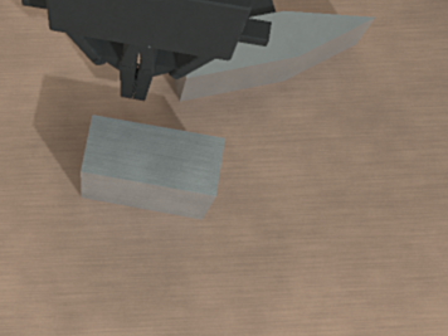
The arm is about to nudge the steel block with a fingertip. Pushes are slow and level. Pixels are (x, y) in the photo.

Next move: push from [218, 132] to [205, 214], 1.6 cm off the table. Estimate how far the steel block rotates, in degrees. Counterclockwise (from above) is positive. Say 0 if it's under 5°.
-48
